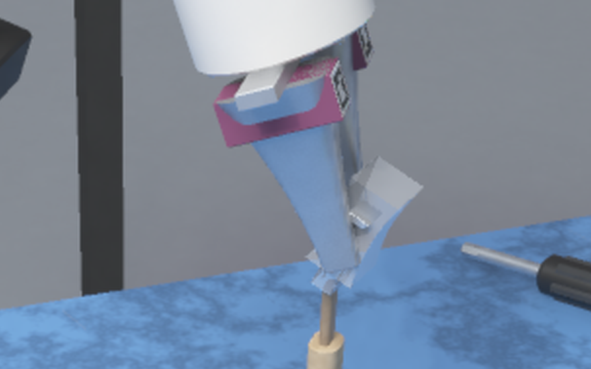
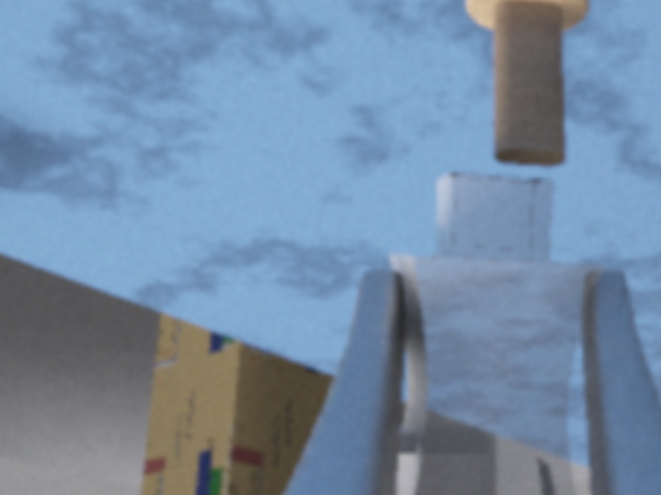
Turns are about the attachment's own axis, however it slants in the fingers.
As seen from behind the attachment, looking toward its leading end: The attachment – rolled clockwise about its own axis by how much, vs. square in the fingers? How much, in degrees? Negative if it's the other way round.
14
